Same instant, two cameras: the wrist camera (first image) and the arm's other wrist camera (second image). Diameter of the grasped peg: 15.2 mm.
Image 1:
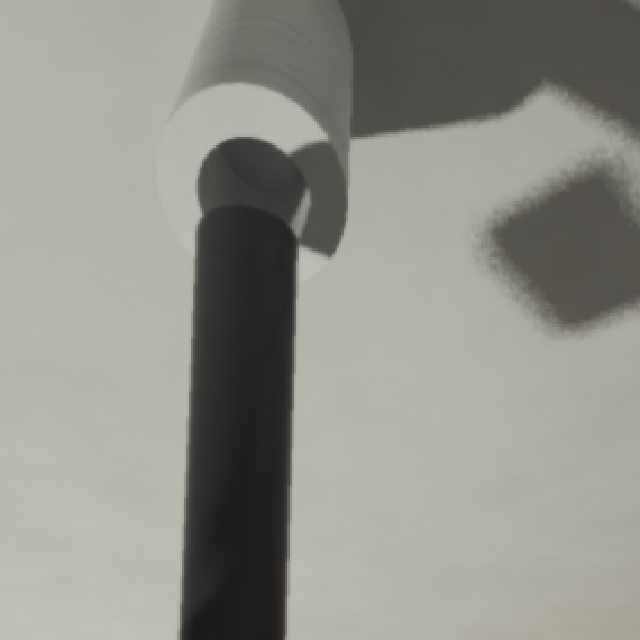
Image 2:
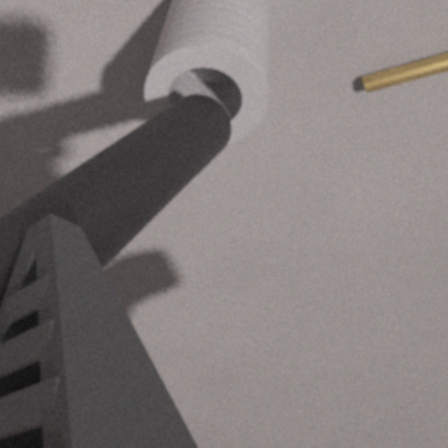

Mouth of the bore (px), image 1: (254, 203)
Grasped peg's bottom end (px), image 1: (248, 242)
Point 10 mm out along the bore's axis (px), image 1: (247, 240)
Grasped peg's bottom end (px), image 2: (199, 125)
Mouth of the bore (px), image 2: (204, 98)
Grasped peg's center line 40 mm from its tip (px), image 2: (112, 196)
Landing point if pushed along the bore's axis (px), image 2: (204, 99)
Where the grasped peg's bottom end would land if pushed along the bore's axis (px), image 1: (255, 203)
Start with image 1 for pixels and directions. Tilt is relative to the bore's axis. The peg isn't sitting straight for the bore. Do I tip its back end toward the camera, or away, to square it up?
Toward
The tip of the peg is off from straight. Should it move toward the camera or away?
away
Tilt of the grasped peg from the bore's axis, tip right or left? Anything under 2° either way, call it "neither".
Left
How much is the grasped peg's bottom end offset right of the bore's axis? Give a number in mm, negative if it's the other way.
0.1
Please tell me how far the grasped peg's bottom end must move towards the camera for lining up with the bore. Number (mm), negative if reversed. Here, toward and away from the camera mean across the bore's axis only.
-0.1
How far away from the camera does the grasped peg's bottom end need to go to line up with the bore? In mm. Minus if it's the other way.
0.1
